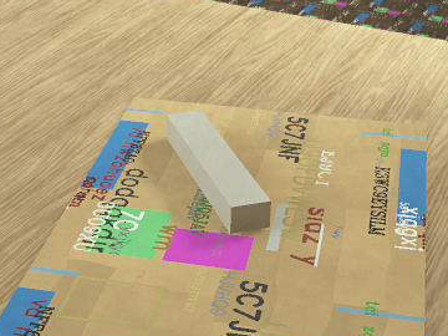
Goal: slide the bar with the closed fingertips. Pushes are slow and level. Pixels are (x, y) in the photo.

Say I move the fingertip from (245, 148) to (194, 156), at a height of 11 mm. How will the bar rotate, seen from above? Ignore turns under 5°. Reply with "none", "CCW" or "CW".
CCW
